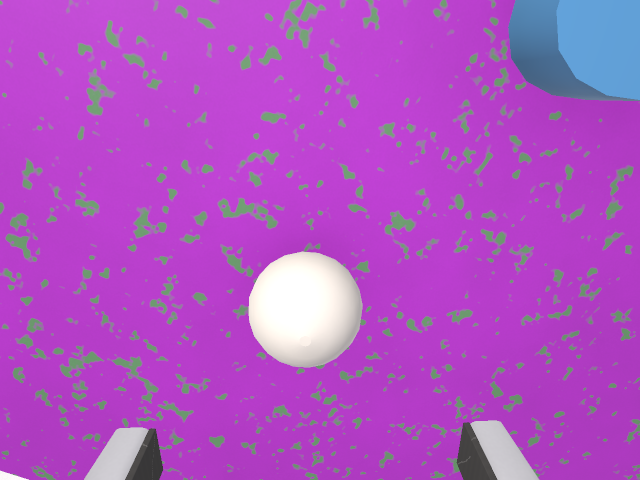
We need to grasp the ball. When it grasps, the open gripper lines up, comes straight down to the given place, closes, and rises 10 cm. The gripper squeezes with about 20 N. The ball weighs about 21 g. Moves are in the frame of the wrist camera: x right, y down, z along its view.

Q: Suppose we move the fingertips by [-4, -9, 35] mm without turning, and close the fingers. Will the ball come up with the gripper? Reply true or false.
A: false

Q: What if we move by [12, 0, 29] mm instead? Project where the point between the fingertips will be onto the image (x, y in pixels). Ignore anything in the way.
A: [349, 401]

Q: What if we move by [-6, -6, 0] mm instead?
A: [287, 424]

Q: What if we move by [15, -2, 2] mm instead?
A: [366, 433]

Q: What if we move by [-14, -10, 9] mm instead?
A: [263, 393]

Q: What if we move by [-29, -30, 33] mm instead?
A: [230, 310]

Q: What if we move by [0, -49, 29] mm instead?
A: [313, 258]

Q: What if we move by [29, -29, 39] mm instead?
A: [392, 311]
